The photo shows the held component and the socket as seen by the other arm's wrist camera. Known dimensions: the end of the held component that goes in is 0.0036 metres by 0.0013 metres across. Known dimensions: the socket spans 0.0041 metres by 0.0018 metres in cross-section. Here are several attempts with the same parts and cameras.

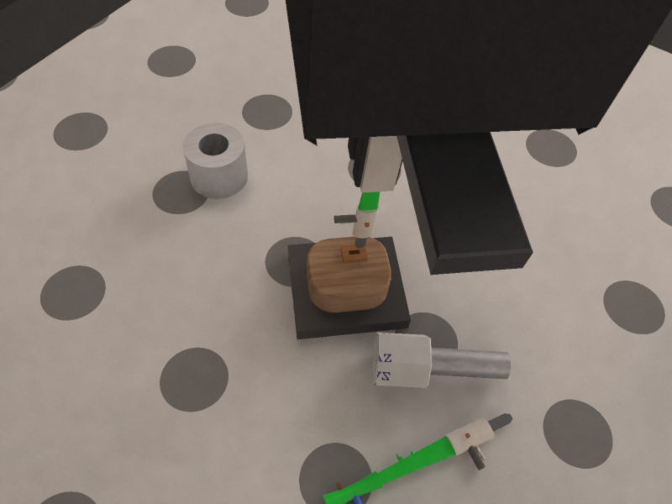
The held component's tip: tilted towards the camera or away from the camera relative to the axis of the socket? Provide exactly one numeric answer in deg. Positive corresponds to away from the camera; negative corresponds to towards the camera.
1
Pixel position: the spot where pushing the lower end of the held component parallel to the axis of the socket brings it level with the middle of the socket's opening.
(359, 248)
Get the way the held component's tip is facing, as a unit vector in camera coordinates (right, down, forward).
[-0.08, 0.53, 0.84]

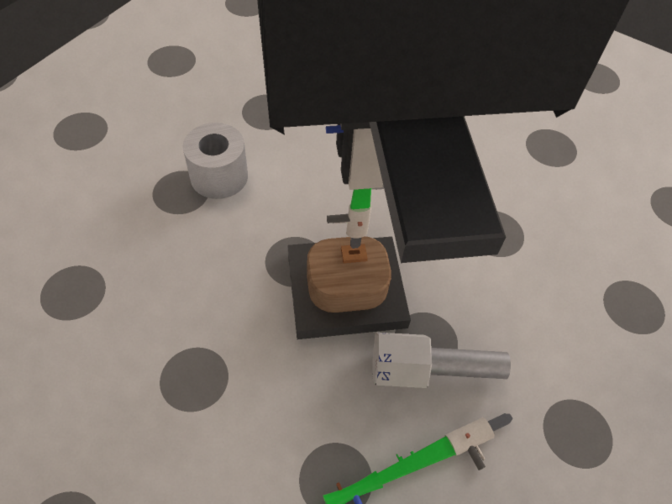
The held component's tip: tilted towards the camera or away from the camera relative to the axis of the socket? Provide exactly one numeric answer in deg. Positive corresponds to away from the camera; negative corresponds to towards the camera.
0
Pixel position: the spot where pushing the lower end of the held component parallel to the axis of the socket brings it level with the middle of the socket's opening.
(354, 252)
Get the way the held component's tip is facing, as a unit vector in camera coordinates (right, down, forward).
[-0.05, 0.55, 0.84]

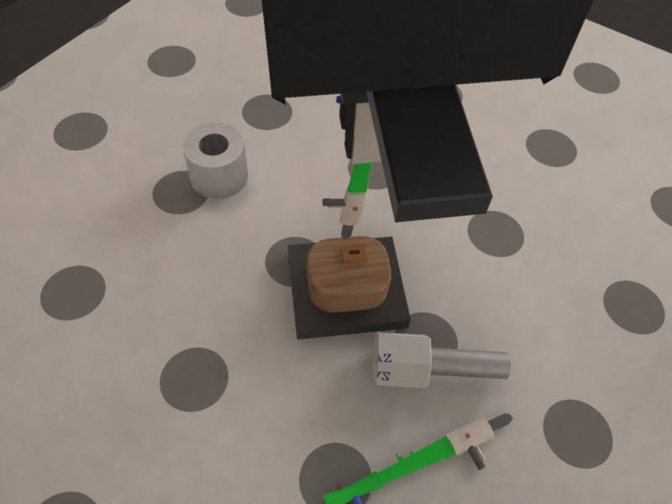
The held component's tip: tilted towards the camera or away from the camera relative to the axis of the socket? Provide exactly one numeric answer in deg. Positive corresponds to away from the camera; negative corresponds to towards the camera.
-7
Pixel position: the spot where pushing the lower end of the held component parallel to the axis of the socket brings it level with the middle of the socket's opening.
(344, 242)
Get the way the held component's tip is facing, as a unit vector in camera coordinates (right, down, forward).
[-0.15, 0.64, 0.76]

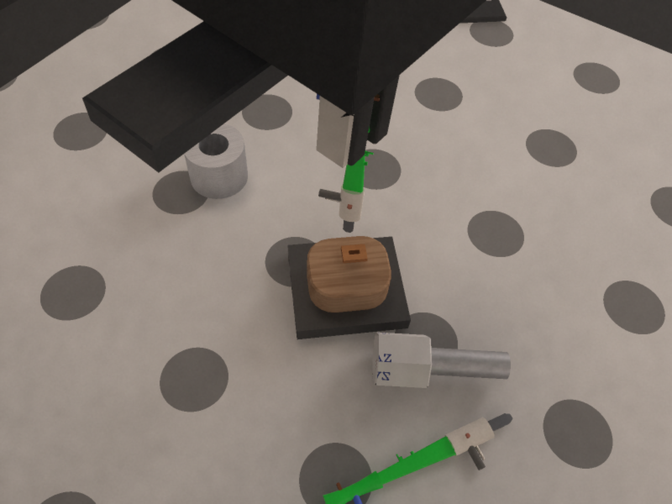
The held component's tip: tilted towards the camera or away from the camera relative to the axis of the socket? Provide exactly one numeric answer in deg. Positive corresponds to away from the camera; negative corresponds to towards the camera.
1
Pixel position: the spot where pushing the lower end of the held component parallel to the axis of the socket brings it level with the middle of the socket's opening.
(345, 249)
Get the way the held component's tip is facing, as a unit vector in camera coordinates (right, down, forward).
[-0.05, 0.53, 0.85]

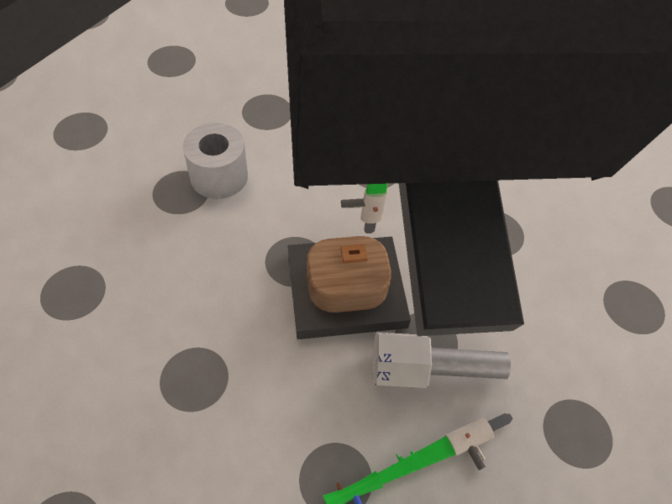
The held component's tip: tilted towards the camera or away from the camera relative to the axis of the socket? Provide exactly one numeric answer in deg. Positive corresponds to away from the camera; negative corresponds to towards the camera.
3
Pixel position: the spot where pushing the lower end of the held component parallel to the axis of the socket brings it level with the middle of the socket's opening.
(365, 251)
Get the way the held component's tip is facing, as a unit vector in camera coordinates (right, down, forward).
[-0.05, 0.51, 0.86]

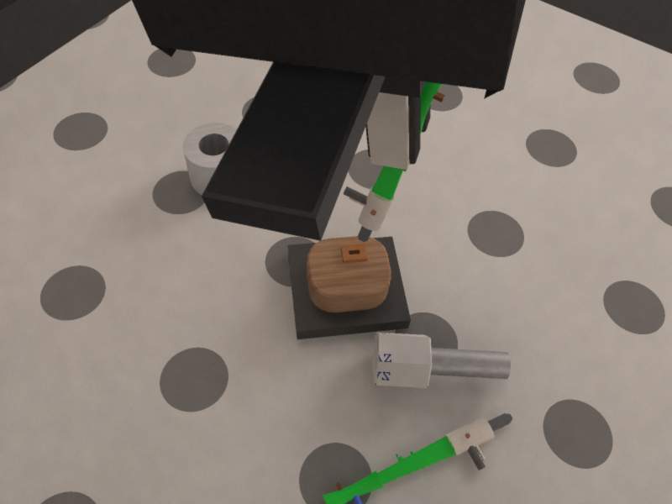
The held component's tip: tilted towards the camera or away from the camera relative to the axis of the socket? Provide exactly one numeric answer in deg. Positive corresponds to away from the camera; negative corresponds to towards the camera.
-2
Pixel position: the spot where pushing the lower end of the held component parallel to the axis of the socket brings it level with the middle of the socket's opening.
(356, 275)
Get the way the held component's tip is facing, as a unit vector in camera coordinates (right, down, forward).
[-0.21, 0.54, 0.81]

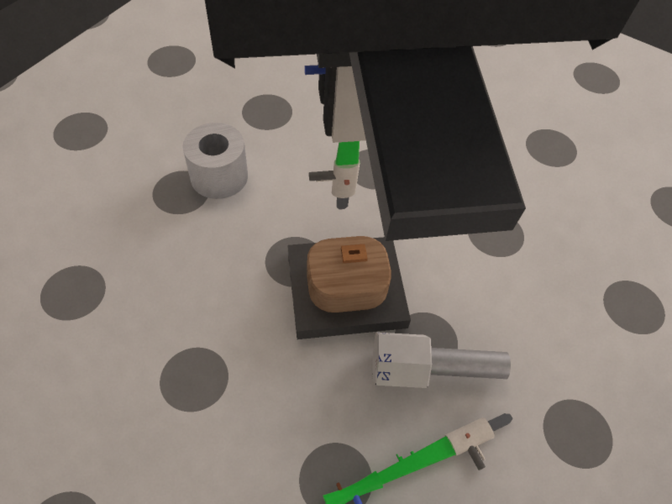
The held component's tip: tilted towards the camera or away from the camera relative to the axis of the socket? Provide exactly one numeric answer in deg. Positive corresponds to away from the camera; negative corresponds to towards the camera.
4
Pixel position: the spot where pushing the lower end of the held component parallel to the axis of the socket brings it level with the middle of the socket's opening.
(337, 258)
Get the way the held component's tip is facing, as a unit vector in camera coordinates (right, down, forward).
[-0.05, 0.48, 0.87]

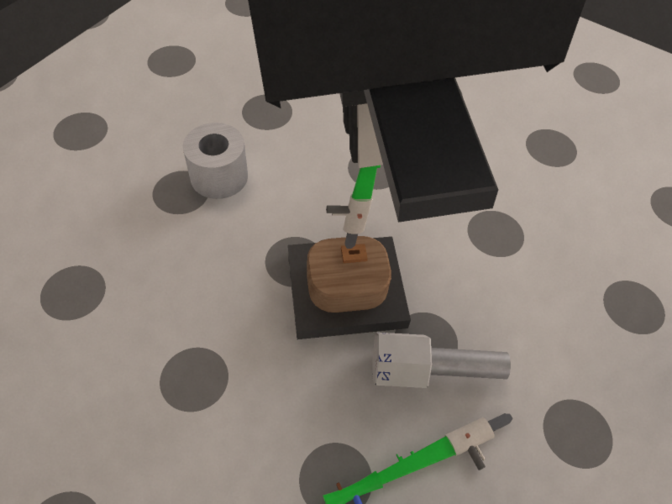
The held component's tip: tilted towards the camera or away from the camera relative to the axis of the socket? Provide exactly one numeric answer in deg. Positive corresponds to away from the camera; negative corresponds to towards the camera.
-11
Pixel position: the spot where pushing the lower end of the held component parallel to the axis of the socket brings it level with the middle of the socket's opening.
(348, 255)
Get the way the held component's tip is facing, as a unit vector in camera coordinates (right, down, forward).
[-0.15, 0.68, 0.72]
